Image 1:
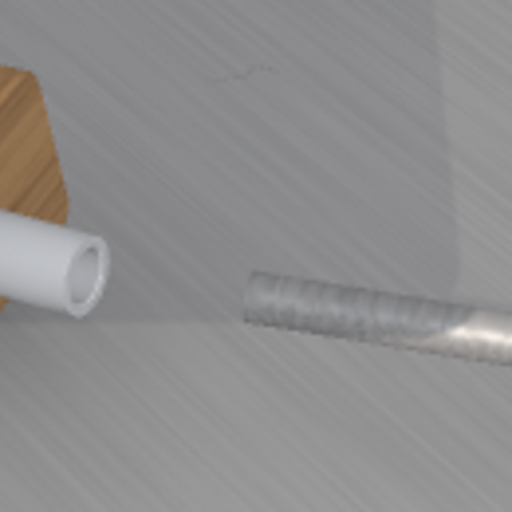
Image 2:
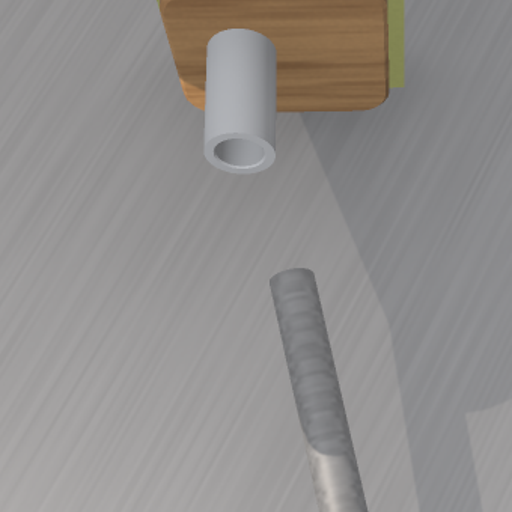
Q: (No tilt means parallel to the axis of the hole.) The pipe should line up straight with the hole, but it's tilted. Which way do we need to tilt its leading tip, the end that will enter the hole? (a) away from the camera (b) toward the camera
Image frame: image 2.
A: a

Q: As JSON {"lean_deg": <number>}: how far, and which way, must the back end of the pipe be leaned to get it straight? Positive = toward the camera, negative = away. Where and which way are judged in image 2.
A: {"lean_deg": 3}

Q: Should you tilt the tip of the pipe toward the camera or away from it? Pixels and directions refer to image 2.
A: away

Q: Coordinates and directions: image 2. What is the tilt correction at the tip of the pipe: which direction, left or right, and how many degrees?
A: Right, 12°

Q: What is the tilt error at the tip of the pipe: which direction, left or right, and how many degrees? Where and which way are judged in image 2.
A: Left, 12°

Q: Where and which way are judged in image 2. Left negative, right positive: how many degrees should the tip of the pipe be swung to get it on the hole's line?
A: 12°

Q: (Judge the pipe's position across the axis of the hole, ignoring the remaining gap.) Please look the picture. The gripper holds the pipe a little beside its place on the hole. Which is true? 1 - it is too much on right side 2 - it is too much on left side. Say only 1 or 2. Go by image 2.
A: 1

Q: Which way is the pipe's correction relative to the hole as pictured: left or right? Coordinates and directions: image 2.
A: Left

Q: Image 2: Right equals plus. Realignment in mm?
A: -7.2 mm

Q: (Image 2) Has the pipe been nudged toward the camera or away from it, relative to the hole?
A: Away from it

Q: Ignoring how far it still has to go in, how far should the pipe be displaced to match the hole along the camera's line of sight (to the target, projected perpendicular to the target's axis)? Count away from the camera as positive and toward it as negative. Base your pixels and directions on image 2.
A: -2.8 mm

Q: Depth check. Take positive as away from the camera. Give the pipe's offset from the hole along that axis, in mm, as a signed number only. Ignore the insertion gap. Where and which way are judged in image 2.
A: +2.8
